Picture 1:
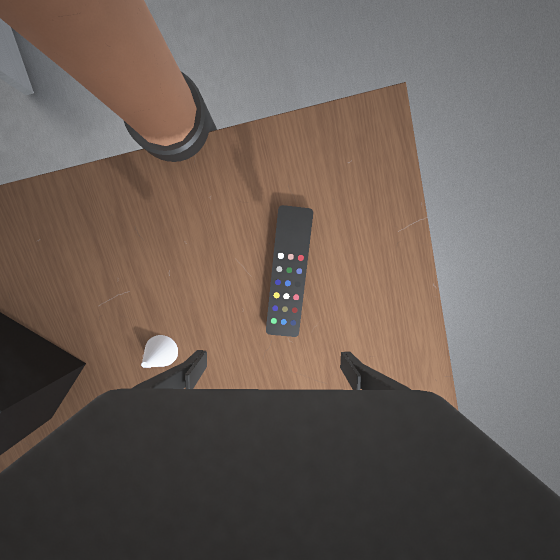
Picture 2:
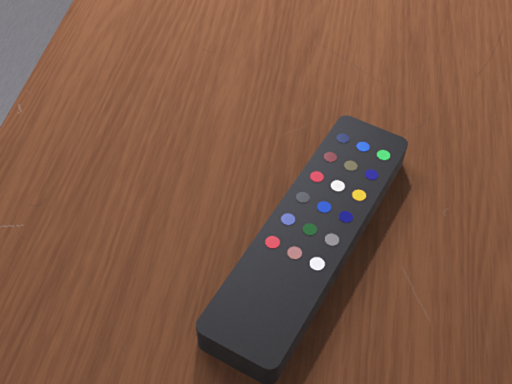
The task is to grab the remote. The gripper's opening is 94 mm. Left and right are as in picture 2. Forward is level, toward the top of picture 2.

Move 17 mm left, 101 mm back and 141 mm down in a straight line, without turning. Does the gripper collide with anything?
Yes.
